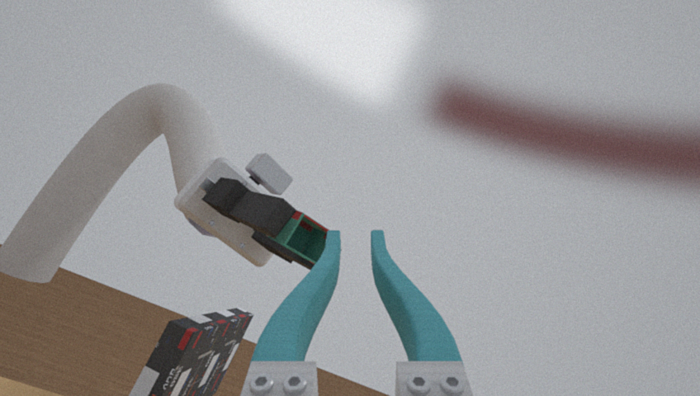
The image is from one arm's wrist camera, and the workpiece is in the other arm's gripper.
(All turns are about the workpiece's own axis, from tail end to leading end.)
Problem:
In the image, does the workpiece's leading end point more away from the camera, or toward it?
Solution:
Toward
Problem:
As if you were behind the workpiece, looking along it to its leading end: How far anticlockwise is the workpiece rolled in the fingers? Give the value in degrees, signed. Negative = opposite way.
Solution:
-7.5
